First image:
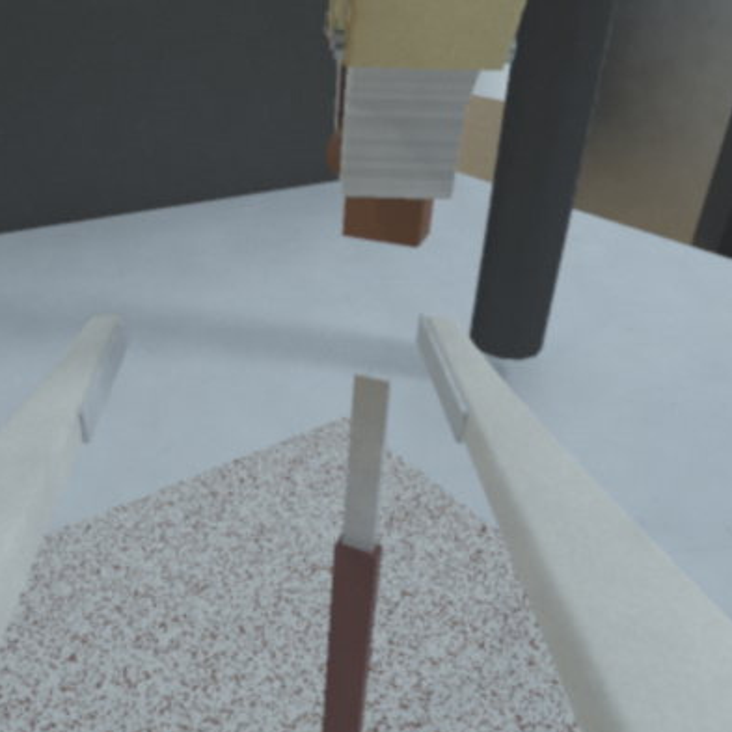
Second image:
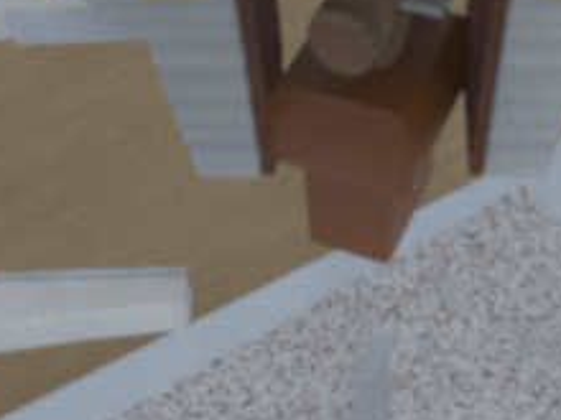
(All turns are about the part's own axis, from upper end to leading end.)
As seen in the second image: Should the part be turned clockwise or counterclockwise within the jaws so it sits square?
Counterclockwise
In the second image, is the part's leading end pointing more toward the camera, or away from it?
Away
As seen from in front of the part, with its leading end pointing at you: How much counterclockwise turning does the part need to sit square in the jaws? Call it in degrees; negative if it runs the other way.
-22
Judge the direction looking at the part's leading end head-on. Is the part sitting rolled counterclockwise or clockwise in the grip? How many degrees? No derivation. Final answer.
22° counterclockwise
